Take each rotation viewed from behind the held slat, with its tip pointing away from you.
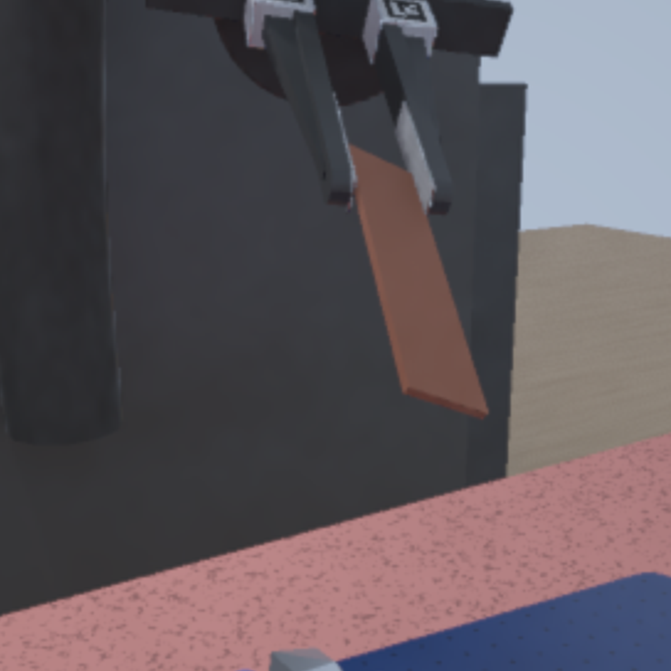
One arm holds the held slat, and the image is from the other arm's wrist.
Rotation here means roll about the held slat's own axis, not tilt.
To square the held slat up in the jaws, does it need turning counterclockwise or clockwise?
Clockwise
